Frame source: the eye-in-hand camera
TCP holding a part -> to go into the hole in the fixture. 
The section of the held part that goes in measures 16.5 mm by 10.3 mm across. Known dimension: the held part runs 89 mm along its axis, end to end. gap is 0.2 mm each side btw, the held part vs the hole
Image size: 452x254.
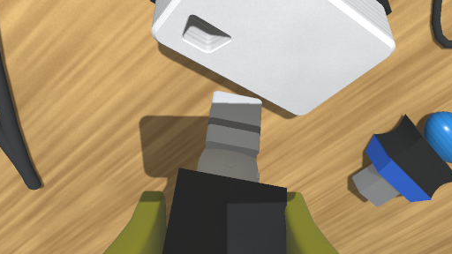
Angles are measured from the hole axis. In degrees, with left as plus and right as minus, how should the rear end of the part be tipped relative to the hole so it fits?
-5°
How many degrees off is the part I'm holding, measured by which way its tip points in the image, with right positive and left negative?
5°
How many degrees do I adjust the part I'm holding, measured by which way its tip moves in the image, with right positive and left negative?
-5°
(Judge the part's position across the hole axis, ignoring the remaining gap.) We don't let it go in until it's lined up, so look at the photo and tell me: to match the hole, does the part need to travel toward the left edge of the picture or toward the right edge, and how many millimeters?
Toward the left edge, 11 mm
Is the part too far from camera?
Yes
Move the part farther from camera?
No
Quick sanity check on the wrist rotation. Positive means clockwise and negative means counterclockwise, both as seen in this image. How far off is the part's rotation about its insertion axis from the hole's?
-26°
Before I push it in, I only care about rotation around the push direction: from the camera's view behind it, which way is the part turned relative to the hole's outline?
Counterclockwise
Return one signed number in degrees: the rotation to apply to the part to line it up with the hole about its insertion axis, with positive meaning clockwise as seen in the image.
26
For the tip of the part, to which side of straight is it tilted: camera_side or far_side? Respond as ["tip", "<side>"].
["tip", "far_side"]
